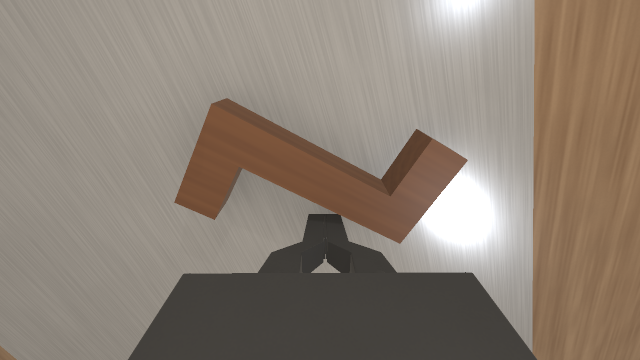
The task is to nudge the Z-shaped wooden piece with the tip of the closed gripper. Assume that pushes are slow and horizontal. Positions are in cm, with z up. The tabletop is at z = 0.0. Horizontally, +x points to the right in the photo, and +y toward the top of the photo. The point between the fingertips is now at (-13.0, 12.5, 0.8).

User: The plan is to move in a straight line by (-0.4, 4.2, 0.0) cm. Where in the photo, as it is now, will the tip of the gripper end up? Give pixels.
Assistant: (316, 148)

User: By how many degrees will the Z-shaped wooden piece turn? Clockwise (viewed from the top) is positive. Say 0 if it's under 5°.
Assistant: -28

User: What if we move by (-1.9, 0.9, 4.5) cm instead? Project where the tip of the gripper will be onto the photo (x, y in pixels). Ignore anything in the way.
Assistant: (274, 269)

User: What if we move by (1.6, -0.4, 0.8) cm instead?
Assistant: (356, 239)
